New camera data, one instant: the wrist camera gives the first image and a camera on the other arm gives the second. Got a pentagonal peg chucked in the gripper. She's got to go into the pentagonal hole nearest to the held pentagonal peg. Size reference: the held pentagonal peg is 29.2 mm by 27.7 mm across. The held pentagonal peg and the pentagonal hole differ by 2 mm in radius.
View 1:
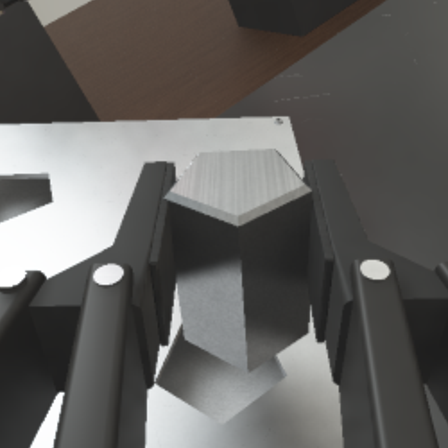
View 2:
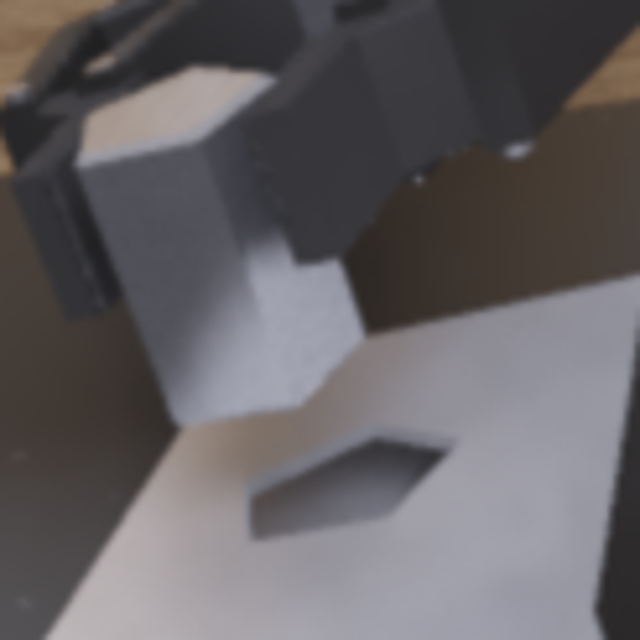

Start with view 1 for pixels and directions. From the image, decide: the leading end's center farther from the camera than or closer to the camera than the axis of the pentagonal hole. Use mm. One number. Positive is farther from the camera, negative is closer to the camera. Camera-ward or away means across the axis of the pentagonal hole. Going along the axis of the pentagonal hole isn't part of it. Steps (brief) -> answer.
View 1: leading end at (246, 324), pentagonal hole at (220, 361)
View 2: leading end at (262, 376), pentagonal hole at (341, 480)
Let g be the gap along the axis, d the offset away from view 1's camera, and s the offset to the right in view 1
s ≈ 6.8 mm
In view 1 it looks 8.0 mm out along the axis: 0.6 g + 0.8 d - 0.03 s = 8.0
In view 2 it looks 17.6 mm out along the axis: 0.92 g - 0.36 d + 0.16 s = 17.6
Solving: g = 17.0 mm, d = -2.5 mm
So: -2.5
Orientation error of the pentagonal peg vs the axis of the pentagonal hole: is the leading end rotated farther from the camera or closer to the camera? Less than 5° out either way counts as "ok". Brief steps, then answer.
Leading end at (246, 324)
30 mm back along its center line: (240, 224)
If it were straight, that would be at (246, 228)
The difference has a component of 5.3 px farther from the camera
At about 3.01 px/mm, that's 5.3 / 3.01 = 1.8 mm
Its tail end leans asin(1.8 / 30) = 3° that way, so its leading end points closer to the camera
So: ok
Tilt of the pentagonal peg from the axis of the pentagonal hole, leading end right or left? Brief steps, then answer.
Leading end at (246, 324)
30 mm back along its center line: (240, 224)
If it were straight, that would be at (246, 228)
The difference has a component of 5.9 px left
At about 4.72 px/mm, that's 5.9 / 4.72 = 1.3 mm
Its tail end leans asin(1.3 / 30) = 2° that way, so its leading end points right
So: Right
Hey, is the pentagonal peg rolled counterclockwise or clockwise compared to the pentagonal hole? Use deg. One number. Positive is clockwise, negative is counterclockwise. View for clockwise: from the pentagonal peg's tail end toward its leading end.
+2
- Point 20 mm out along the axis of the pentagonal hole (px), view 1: (218, 309)
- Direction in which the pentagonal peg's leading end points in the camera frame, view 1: [0.04, 0.86, 0.52]
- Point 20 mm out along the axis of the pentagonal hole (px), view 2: (294, 355)
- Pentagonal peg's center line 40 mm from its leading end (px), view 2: (168, 119)
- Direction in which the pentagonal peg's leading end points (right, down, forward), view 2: [0.34, 0.86, 0.39]
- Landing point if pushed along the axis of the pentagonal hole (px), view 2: (302, 479)
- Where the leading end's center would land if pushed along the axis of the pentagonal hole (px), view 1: (246, 368)
